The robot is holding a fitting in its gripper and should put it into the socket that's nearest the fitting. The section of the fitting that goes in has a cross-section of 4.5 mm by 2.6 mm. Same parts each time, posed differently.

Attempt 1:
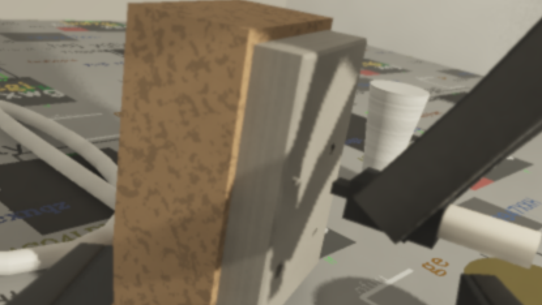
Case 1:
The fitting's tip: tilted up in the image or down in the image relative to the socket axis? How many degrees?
Up, 1°

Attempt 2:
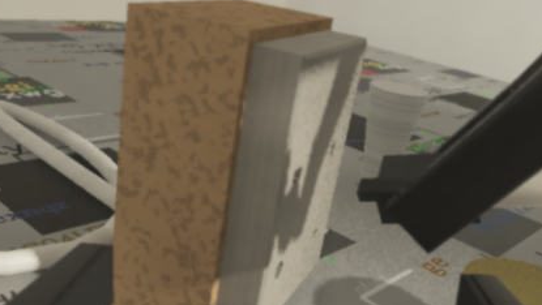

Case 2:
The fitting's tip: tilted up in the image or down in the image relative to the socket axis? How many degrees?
Down, 18°

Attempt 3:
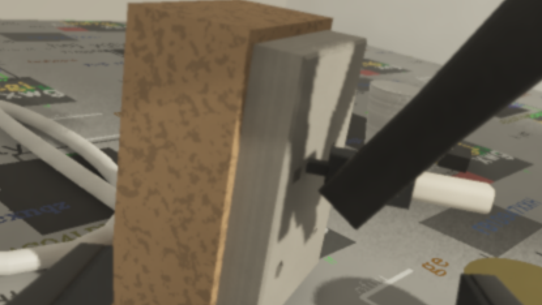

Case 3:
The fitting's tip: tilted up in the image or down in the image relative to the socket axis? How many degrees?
Down, 6°

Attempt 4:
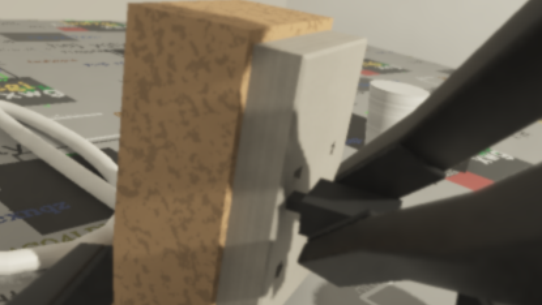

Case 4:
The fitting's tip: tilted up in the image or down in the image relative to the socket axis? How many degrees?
Down, 1°

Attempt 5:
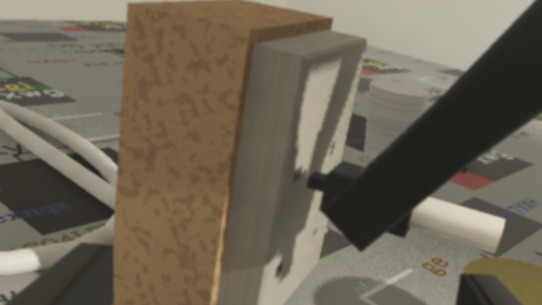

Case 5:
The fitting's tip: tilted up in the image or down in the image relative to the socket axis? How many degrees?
0°

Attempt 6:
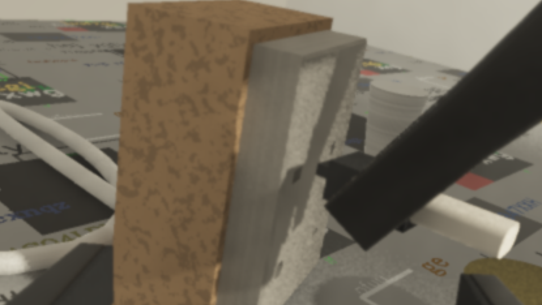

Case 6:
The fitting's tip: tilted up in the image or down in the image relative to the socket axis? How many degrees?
Up, 5°

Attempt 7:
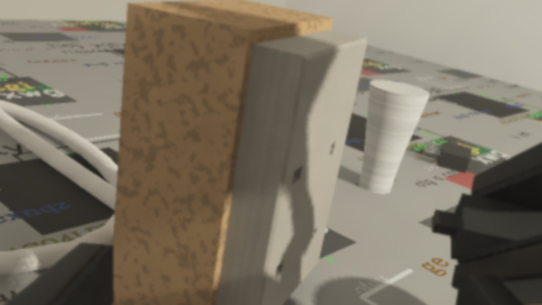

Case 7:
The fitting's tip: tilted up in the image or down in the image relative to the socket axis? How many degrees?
Down, 5°

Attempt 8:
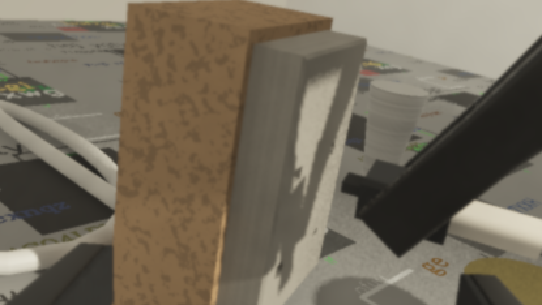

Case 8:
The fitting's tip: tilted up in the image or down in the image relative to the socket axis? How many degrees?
0°
